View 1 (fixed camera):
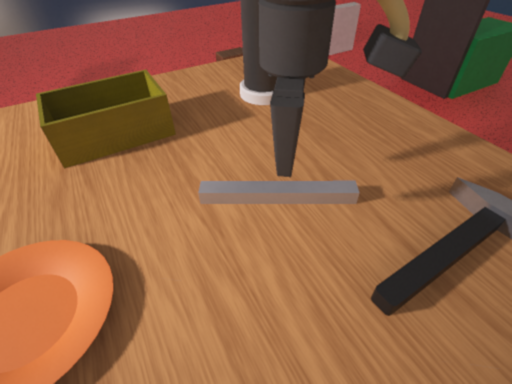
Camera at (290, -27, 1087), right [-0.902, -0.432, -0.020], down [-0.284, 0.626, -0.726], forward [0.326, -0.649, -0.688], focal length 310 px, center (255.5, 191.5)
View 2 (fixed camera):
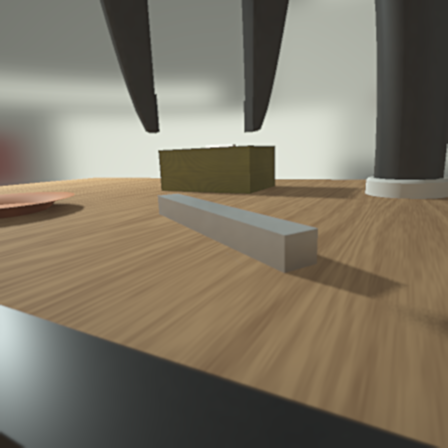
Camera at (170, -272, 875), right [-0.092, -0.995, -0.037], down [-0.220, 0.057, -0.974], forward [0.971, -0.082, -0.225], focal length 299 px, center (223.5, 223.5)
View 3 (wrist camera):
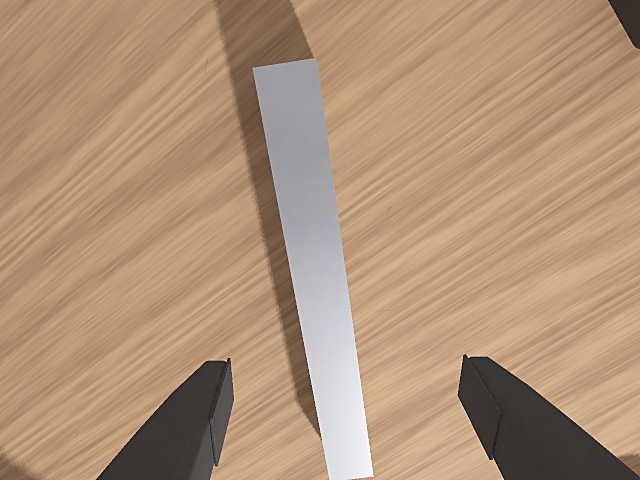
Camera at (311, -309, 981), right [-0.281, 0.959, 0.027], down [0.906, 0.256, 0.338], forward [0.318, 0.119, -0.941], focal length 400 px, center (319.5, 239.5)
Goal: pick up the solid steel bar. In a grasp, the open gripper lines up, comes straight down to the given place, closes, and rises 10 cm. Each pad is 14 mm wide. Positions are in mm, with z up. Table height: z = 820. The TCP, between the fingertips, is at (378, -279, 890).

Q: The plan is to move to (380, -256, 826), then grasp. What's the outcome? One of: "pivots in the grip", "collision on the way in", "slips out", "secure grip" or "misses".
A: collision on the way in

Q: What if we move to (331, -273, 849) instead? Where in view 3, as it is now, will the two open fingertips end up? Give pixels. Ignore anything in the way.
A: (303, 190) and (489, 189)

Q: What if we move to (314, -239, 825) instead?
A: (400, 157) and (560, 156)

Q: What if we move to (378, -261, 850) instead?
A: (298, 318) and (465, 316)

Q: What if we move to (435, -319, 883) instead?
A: (76, 478) and (272, 474)

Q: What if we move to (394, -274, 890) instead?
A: (238, 427) and (455, 423)

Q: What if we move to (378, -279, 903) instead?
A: (222, 415) and (479, 410)
